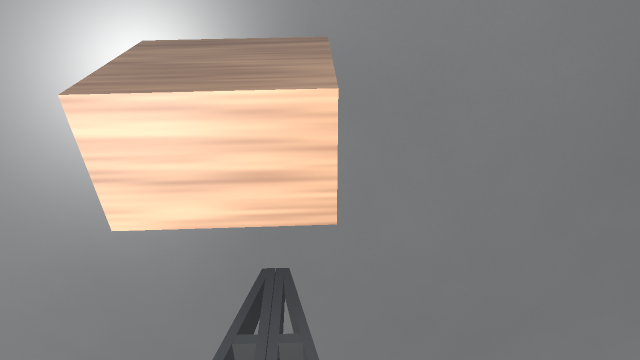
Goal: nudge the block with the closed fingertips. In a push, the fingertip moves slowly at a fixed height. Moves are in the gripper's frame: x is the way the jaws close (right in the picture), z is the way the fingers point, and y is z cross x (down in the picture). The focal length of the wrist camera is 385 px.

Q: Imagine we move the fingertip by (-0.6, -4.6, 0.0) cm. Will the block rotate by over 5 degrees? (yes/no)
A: no

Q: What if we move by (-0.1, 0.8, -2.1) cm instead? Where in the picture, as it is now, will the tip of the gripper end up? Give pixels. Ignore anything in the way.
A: (268, 357)

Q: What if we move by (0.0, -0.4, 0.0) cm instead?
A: (275, 268)

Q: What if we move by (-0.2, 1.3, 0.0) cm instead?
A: (273, 307)

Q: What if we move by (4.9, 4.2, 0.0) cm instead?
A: (419, 357)
